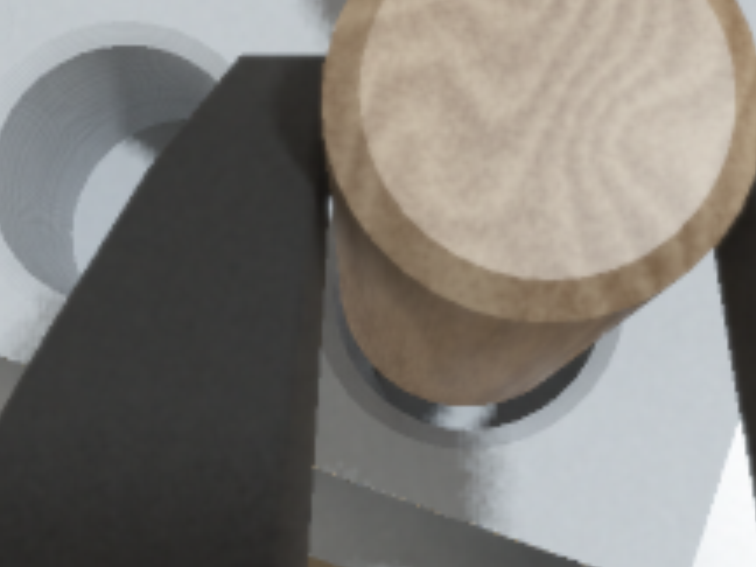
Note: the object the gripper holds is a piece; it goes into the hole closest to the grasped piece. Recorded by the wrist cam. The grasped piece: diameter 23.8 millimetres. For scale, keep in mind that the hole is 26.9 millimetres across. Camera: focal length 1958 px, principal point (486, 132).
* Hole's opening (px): (468, 290)
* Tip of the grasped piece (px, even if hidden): (466, 281)
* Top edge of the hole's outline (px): (468, 156)
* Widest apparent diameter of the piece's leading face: 208 px
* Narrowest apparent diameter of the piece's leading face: 206 px
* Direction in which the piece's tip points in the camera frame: [-0.06, 0.19, 0.98]
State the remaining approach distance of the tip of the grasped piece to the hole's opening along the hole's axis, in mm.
Can't tell exactly from nearly end-on: probably 0 to 18 mm. A look from the side would help.
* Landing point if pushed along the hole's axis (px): (469, 290)
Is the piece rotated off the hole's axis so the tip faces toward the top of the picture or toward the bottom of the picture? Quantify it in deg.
1° up
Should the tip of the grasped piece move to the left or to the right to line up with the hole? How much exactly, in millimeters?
0.1 mm left
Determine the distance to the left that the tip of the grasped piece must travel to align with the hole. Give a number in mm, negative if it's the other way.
+0.1
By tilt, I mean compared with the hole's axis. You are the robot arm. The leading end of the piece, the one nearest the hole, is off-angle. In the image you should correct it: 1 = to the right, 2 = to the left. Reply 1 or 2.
1
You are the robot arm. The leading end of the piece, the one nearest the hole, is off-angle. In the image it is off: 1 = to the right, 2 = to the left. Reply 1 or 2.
2
